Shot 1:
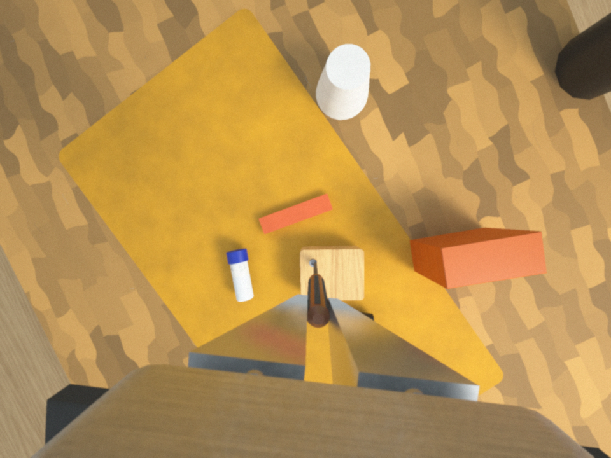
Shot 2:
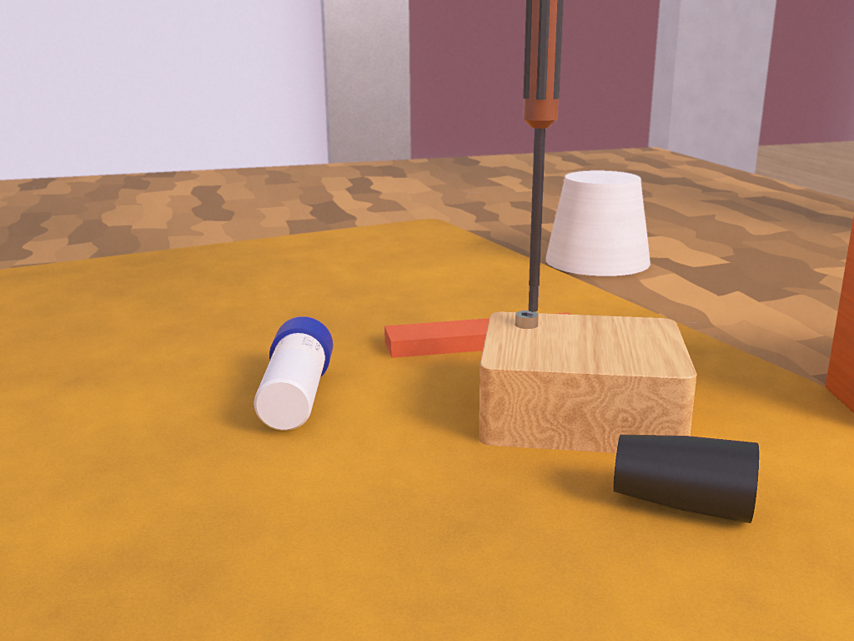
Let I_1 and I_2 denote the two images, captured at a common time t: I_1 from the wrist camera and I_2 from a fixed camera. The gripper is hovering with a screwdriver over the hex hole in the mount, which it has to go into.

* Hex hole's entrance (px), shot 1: (313, 263)
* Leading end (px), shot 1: (315, 263)
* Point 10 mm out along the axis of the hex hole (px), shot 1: (313, 265)
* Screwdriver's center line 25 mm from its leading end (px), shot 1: (315, 268)
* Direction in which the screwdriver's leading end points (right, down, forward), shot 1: [0.03, -0.05, 1.00]
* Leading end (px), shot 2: (533, 310)
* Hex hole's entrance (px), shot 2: (527, 314)
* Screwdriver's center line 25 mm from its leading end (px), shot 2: (535, 246)
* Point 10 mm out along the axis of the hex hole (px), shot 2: (527, 288)
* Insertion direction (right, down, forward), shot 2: [0.01, 0.94, 0.34]
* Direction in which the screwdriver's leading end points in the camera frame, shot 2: [0.01, 0.94, 0.34]
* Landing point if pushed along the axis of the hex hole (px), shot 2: (533, 314)
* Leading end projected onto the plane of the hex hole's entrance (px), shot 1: (315, 263)
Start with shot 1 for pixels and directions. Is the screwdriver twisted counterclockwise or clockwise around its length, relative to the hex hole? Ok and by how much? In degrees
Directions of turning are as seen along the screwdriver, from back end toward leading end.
Unclear from this view: somewhere between 51° clockwise and 15° counterclockwise. A closer look or another angle would help.
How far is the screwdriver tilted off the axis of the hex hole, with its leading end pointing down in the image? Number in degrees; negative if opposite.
0
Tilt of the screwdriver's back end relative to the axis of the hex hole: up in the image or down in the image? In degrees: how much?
0°
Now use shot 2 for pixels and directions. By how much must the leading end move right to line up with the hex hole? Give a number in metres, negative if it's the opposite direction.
-0.0023
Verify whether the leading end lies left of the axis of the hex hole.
No
